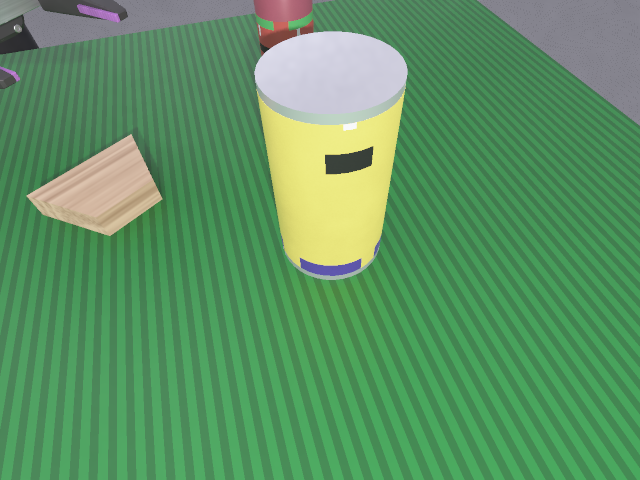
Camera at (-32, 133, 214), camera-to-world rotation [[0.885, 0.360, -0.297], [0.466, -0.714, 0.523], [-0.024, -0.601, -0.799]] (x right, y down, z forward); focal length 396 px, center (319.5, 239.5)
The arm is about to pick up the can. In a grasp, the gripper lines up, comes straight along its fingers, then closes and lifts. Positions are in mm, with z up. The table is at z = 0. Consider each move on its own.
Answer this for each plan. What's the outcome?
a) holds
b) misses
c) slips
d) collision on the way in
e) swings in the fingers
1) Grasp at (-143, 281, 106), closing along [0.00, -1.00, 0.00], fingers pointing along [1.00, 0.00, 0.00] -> b
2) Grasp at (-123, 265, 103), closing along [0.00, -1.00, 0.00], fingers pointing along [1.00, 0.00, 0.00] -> d
